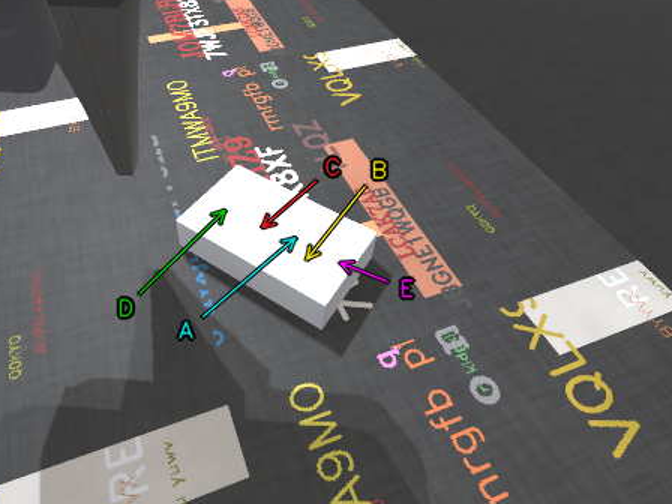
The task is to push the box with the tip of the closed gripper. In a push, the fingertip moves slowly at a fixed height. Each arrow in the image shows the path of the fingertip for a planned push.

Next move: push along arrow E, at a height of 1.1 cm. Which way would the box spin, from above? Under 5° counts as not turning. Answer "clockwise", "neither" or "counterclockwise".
neither
